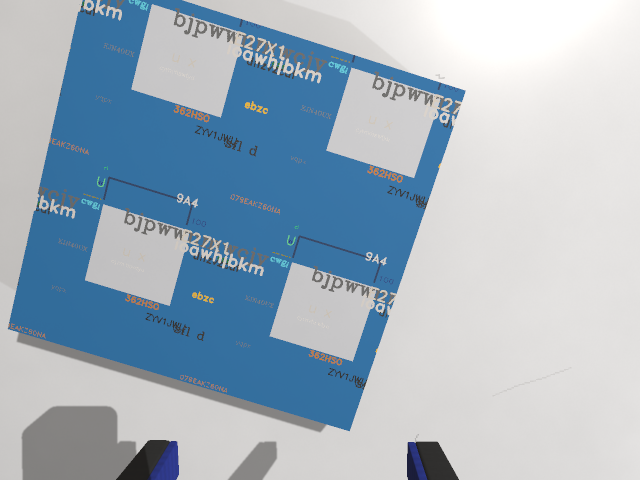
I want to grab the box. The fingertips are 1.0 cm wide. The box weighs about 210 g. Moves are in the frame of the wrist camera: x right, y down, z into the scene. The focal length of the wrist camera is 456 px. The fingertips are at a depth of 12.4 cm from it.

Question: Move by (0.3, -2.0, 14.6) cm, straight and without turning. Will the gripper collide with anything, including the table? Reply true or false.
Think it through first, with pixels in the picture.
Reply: Path of the gripper's tip: (292, 457) to (311, 306)
Height above the table: 11.9 cm to -2.8 cm
After 8.9 cm, a finger hits the box at (377, 348).
Answer: true
